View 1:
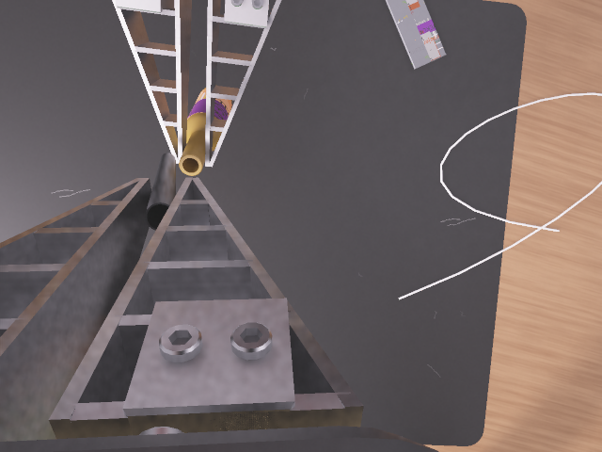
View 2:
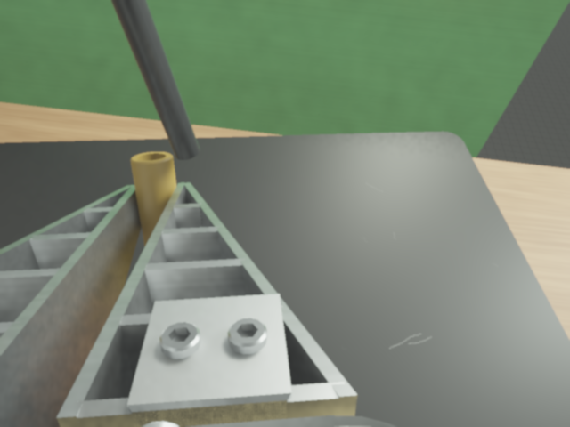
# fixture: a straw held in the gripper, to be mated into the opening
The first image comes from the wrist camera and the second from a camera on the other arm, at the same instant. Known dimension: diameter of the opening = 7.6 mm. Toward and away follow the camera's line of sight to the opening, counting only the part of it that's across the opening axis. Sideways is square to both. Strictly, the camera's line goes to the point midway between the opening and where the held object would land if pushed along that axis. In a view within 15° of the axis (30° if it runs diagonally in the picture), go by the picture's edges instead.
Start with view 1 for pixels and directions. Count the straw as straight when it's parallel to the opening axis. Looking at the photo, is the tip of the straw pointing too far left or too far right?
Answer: It's pointing too far left.
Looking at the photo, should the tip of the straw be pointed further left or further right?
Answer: It should be pointed further right.
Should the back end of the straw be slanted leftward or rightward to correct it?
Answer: It should be slanted leftward.
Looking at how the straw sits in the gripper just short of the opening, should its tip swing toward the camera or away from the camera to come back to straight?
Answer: Its tip should swing 20.9° toward the camera.
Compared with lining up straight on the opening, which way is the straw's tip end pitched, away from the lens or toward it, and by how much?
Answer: Away from the lens, 20.9°
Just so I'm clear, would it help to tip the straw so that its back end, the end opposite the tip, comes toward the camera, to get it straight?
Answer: No
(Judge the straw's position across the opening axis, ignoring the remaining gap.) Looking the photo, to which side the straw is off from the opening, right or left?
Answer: Left
